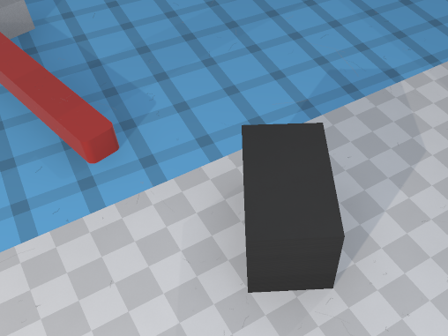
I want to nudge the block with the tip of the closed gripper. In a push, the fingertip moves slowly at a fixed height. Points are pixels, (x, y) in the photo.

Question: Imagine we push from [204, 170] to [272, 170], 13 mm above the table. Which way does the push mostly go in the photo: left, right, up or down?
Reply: right

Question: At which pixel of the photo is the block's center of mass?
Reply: [286, 205]

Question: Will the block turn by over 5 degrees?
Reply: Yes
